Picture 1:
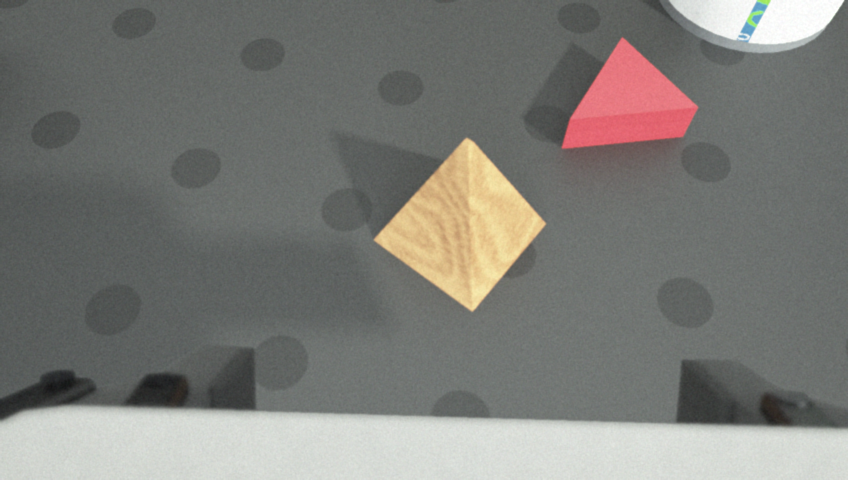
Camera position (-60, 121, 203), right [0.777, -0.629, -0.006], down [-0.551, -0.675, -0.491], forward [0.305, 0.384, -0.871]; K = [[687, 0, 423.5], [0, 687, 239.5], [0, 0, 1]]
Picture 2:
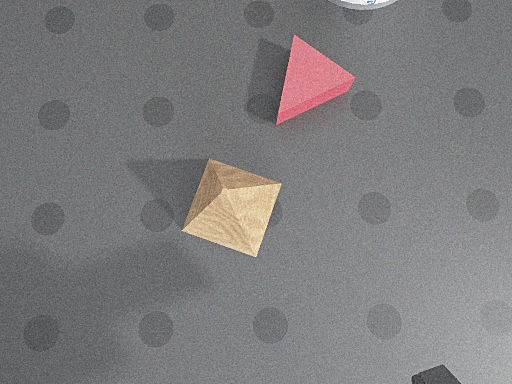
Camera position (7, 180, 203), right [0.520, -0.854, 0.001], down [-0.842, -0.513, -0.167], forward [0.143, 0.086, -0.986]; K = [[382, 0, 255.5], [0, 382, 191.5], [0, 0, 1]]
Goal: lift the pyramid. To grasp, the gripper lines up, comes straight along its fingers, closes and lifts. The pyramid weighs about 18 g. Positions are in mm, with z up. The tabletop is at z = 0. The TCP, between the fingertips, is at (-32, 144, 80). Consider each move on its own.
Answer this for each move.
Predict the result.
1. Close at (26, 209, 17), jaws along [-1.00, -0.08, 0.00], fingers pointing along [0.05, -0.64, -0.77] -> It's held firmly, and lifts cleanly.
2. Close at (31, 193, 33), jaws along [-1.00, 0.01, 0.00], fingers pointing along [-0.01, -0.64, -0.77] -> It's held firmly, and lifts cleanly.
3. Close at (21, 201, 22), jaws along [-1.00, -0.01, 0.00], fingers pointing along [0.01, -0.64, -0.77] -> It's held firmly, and lifts cleanly.
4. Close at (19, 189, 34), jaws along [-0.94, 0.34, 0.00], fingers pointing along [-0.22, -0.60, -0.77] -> It slips out of the fingers as they lift.
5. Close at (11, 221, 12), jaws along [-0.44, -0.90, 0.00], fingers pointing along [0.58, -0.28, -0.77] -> It slips out as the fingers close.
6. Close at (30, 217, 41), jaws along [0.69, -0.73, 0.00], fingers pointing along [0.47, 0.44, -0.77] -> It slips out of the fingers as they lift.
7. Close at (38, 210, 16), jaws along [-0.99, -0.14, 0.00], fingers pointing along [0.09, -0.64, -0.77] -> It's held firmly, and lifts cleanly.
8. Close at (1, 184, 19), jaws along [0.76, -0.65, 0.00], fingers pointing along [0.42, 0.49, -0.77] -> The fingers miss it, and close on air.
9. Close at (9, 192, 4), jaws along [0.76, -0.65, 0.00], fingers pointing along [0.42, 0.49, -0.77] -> A finger hits the table on the way in.
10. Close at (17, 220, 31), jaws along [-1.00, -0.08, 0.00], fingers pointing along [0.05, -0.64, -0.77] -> The fingers miss it, and close on air.
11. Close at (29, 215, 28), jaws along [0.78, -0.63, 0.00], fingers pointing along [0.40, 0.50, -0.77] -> It slips out of the fingers as they lift.
